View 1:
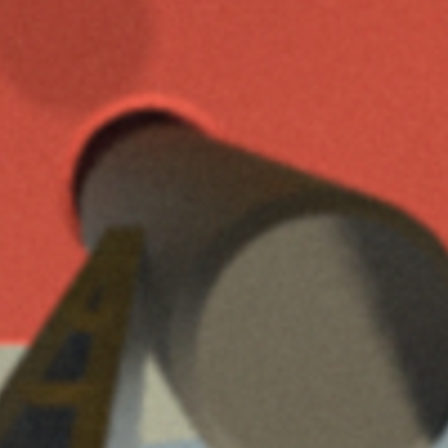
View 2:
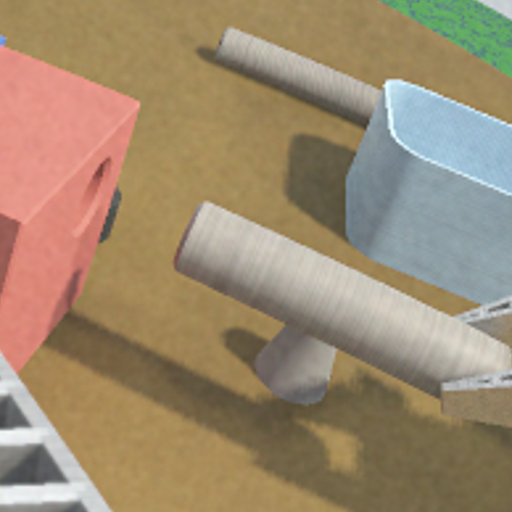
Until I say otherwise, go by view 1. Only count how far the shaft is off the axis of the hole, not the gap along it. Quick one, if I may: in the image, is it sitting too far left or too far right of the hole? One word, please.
left

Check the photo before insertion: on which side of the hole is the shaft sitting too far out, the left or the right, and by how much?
The left, 1.8 mm

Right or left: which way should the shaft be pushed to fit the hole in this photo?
It should be pushed to the right.

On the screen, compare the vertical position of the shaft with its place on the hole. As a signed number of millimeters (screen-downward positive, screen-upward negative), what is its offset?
+1.3 mm

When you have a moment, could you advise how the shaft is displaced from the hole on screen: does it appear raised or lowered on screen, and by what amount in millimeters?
Lowered, 1.3 mm
